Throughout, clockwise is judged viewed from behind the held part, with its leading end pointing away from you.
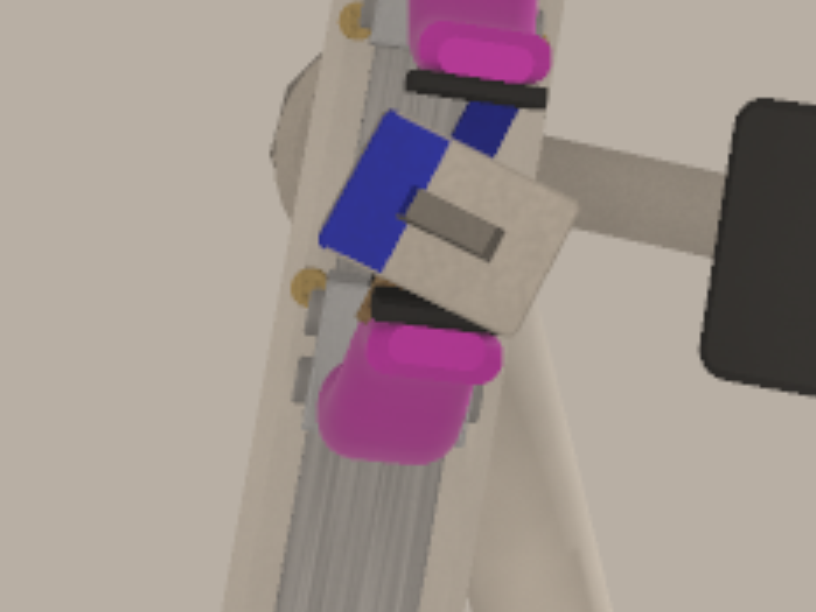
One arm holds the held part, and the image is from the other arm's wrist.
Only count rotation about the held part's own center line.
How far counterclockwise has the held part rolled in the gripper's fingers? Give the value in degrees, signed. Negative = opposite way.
18
